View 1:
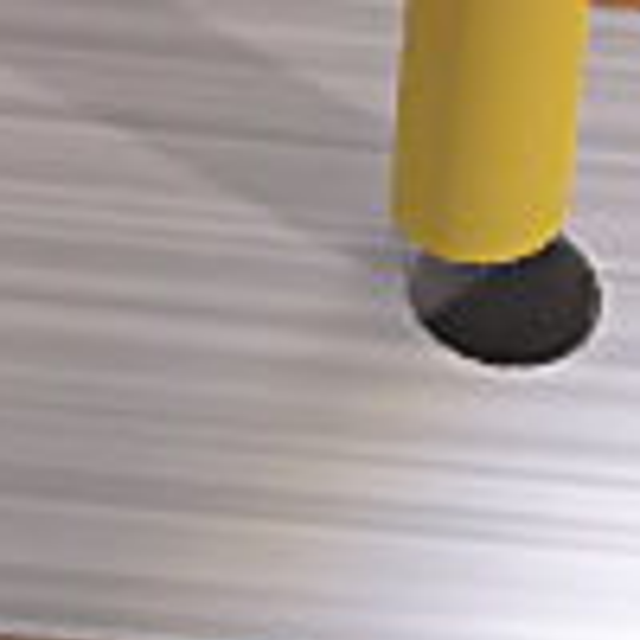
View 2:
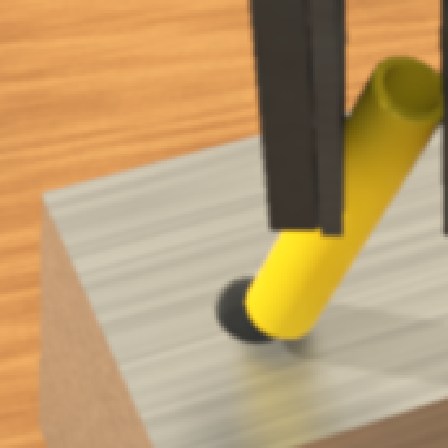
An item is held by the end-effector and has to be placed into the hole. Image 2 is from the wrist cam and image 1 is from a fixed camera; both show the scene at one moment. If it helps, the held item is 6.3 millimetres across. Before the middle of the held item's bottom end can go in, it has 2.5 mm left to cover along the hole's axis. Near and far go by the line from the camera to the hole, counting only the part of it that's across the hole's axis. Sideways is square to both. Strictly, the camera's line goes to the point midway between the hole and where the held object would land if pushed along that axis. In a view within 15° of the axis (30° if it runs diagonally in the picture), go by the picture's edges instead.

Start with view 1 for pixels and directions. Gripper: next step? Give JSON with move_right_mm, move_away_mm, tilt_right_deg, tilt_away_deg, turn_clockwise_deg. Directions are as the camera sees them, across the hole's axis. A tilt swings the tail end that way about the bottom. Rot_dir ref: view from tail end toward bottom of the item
{"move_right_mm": 1.9, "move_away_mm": -1.4, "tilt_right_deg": 11, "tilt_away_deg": -2, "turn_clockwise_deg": 0}

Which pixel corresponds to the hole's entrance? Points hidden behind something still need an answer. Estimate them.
(502, 290)

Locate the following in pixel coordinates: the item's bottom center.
(479, 200)

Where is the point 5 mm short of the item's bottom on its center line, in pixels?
(488, 101)

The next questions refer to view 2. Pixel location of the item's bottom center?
(281, 307)

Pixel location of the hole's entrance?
(255, 309)

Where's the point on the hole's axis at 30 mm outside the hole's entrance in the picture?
(295, 90)

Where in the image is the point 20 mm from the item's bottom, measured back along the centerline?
(360, 175)

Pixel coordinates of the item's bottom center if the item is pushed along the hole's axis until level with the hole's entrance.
(278, 323)

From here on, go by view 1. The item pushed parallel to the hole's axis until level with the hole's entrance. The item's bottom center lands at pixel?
(461, 244)
